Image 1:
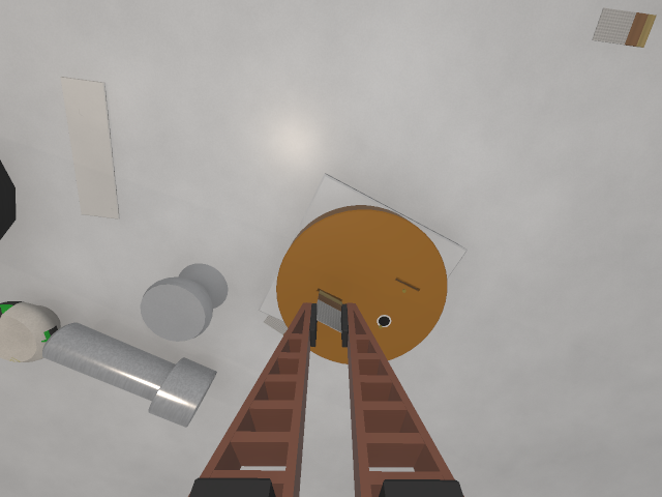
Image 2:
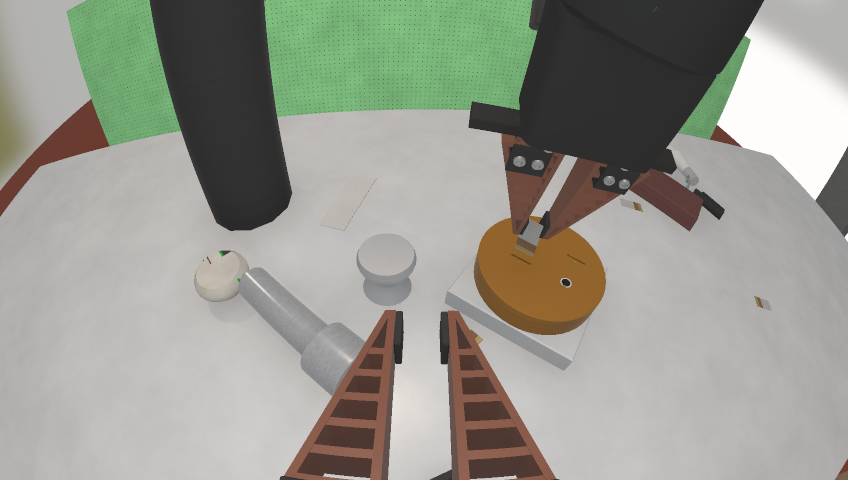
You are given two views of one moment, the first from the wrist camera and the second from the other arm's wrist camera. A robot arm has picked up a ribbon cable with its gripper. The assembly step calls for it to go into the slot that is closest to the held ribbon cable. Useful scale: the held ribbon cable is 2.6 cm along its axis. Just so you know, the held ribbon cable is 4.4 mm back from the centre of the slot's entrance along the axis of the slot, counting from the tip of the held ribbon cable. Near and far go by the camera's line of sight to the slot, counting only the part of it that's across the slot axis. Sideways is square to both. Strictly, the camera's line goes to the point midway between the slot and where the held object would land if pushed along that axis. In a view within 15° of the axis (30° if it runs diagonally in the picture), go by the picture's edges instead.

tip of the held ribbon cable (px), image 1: (330, 296)
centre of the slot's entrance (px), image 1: (329, 295)
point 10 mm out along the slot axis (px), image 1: (329, 304)
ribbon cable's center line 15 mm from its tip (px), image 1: (329, 311)
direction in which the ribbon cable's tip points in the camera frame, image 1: [0.04, -0.28, 0.96]
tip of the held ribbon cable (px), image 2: (523, 252)
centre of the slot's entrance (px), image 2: (520, 258)
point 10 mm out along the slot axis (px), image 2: (525, 248)
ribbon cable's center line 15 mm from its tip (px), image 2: (529, 235)
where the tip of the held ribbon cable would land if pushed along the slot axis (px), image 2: (521, 257)
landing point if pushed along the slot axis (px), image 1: (331, 292)
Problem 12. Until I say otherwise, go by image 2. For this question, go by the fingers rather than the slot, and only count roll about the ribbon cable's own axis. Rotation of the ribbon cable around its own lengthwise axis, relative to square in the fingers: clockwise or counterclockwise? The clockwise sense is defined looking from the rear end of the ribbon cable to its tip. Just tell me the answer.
clockwise
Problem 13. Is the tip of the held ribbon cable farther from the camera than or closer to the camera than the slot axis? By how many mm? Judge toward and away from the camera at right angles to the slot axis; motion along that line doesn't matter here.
2 mm farther
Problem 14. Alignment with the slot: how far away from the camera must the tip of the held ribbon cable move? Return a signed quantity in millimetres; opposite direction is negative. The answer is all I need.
-2
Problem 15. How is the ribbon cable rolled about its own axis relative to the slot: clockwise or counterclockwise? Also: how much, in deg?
2 deg clockwise
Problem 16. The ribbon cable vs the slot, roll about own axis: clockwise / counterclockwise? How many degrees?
2 deg clockwise
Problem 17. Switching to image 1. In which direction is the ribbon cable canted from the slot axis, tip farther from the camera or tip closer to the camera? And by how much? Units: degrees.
1 deg farther
